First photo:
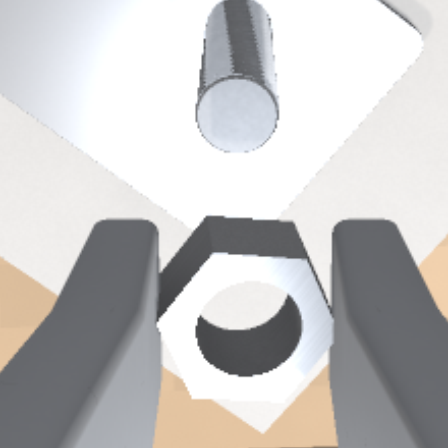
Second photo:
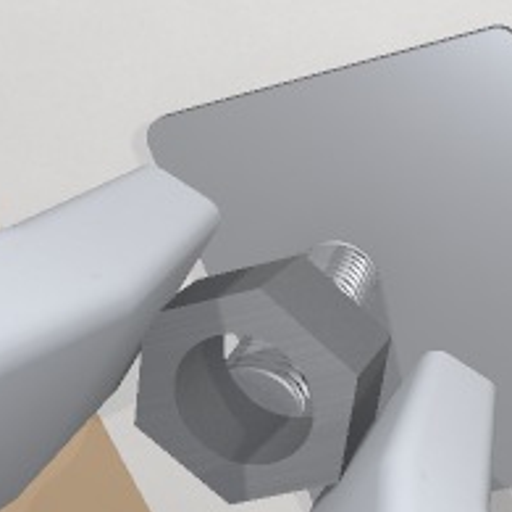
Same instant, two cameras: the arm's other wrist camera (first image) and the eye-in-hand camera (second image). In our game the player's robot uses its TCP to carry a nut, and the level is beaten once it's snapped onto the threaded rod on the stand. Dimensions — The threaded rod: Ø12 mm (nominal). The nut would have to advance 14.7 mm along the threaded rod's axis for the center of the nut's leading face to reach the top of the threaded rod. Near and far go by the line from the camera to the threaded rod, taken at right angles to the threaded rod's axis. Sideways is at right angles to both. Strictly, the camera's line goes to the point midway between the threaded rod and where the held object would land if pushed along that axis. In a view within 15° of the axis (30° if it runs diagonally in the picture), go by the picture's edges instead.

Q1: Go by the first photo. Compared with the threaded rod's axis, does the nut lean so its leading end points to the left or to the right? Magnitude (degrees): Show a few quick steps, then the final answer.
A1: Leading end at [240, 285]
10 mm back along its center line: [249, 328]
If it were straight, that would be at [239, 329]
The difference has a component of 9.4 px to the right
At about 8.4 px/mm, that's 9.4 / 8.4 = 1.1 mm
Its back end leans asin(1.1 / 10) = 6° that way, so its leading end points to the left
Final answer: 6 deg left
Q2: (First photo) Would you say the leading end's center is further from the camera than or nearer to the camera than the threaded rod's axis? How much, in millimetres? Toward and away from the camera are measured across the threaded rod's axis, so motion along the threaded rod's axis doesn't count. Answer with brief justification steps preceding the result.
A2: The first photo: leading end at [240, 285], threaded rod at [237, 116]
The second photo: leading end at [287, 357], threaded rod at [252, 412]
Let g be the gap along the axis, d the offset away from the first photo's camera, and s the offset to the right in the first photo
s ≈ 0.7 mm
In the first photo it looks 21.6 mm out along the axis: 0.37 g + 0.93 d - 0.01 s = 21.6
In the second photo it looks -6.2 mm out along the axis: 0.56 g - 0.83 d - 0.03 s = -6.2
Solving: g = 14.7 mm, d = 17.4 mm
Final answer: 17.4 mm further
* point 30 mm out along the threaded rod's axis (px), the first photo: [234, 216]
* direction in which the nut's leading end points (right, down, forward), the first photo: [-0.11, -0.25, 0.96]
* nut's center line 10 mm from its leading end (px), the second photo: [244, 400]
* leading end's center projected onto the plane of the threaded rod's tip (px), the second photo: [325, 298]
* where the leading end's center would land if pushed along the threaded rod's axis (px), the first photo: [240, 231]
